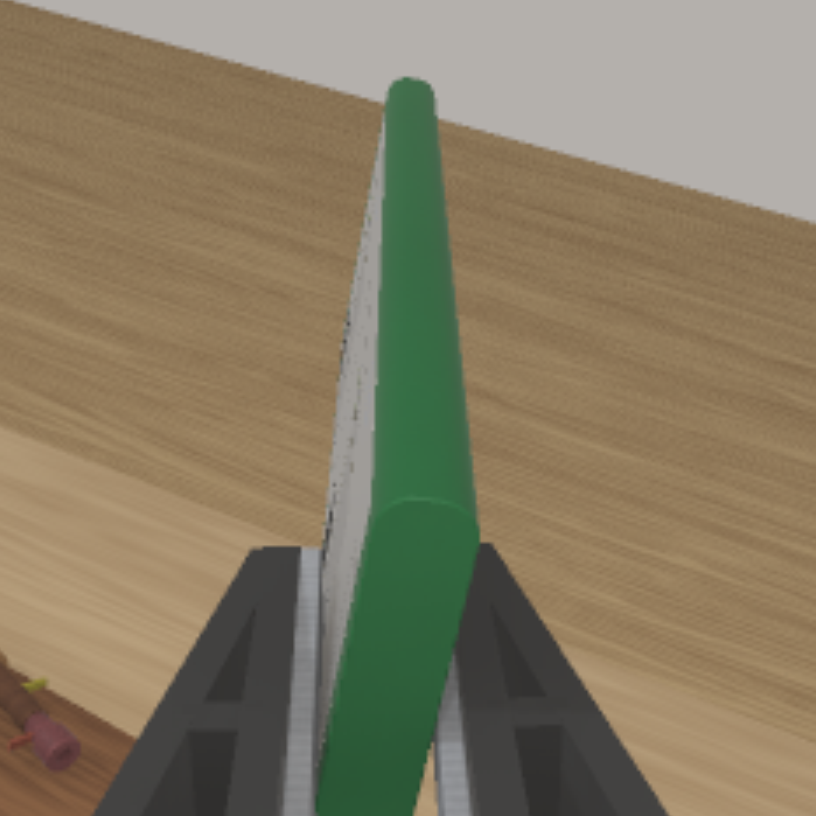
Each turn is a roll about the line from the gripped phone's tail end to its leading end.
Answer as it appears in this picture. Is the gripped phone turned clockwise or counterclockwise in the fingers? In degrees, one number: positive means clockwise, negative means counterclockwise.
11
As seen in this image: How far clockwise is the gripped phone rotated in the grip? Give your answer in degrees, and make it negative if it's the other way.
11
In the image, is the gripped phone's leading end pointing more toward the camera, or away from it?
away
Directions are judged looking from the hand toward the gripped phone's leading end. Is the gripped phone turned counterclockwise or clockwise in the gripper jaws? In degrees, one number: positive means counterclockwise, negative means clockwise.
-11
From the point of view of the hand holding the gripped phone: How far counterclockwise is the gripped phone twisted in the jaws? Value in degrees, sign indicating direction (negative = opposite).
-11
